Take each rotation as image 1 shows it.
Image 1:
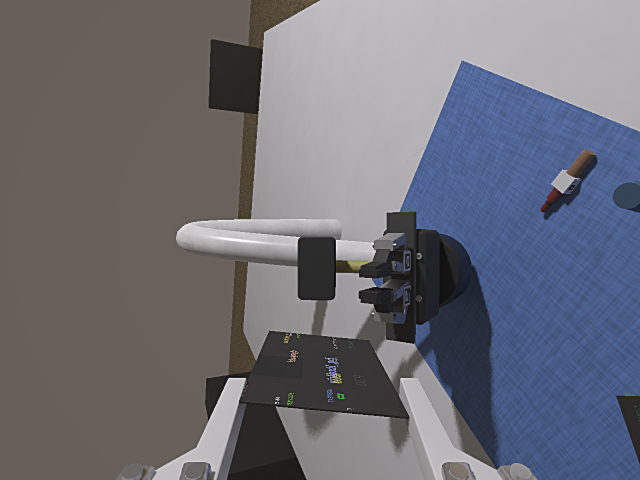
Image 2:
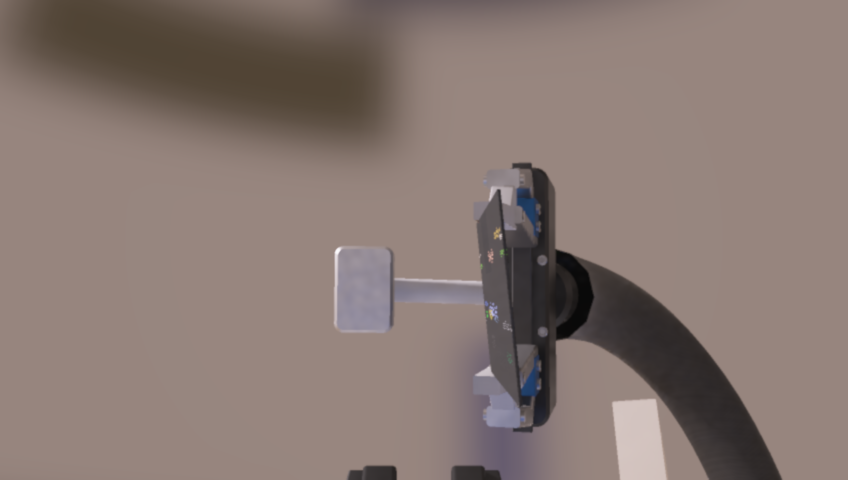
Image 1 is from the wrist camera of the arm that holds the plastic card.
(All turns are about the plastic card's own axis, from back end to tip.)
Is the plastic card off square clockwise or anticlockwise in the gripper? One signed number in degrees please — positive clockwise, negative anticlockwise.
5.7

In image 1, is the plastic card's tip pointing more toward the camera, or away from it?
Away
